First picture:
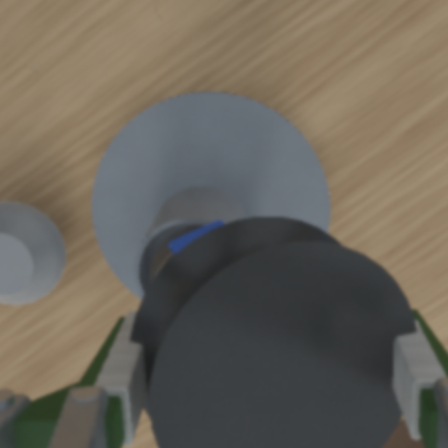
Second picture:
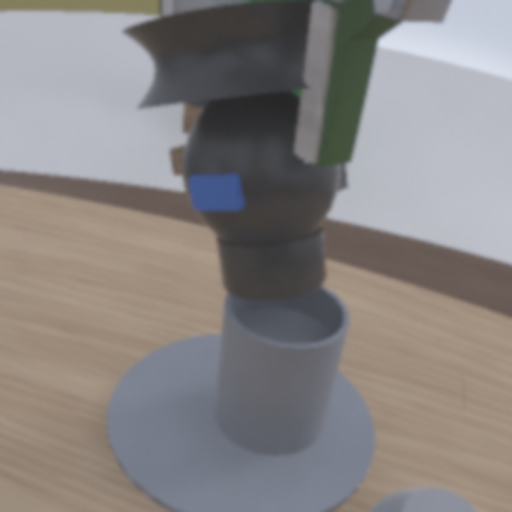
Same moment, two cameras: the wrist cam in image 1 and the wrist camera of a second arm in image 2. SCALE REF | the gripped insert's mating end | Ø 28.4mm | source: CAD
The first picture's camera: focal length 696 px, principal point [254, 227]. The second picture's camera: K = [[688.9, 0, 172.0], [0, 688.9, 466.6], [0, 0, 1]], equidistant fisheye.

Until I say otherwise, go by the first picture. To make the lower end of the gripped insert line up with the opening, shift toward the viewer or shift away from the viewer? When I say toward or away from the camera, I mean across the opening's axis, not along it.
Away
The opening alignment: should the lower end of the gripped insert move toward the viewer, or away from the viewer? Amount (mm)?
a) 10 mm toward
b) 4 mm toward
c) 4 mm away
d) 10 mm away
c
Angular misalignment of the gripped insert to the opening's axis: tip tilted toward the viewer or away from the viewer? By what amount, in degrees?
6° away
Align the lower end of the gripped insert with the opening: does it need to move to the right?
No
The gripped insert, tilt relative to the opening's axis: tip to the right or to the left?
Left
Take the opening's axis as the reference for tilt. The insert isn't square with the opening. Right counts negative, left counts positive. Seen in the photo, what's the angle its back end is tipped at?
-20°
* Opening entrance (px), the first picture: [191, 273]
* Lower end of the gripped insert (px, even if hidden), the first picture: [195, 270]
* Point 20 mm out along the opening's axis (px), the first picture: [184, 298]
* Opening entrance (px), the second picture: [287, 308]
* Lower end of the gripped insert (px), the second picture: [275, 283]
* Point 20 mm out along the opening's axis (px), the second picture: [297, 247]
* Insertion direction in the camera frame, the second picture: [-0.03, 0.66, 0.75]
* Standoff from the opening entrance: 8 mm
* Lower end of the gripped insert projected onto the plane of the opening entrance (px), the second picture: [271, 308]
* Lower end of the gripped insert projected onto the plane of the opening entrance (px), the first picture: [197, 261]
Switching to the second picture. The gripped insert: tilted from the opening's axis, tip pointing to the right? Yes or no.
Yes
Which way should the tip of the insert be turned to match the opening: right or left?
Left
